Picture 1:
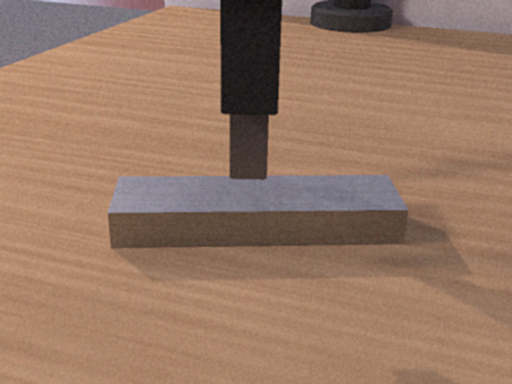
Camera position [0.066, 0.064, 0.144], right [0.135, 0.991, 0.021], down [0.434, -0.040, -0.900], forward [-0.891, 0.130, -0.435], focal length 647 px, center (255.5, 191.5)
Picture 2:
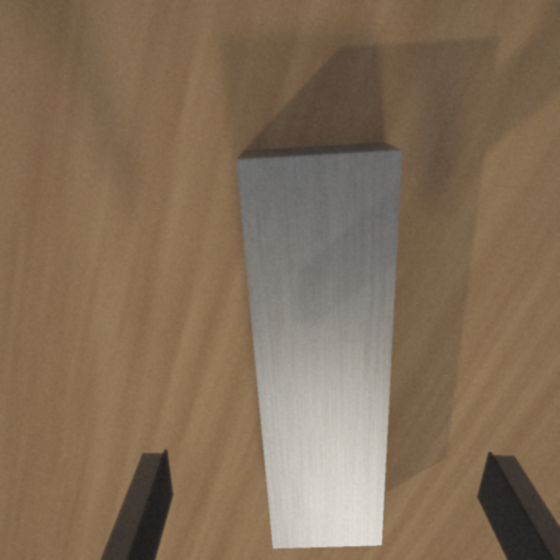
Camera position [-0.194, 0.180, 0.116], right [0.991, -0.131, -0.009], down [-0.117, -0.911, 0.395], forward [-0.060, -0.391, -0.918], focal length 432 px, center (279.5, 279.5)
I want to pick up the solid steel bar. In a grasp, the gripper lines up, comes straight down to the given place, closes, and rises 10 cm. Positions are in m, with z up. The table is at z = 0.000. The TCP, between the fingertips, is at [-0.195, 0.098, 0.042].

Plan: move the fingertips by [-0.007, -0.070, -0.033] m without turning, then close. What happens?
The fingers miss it, and close on air.
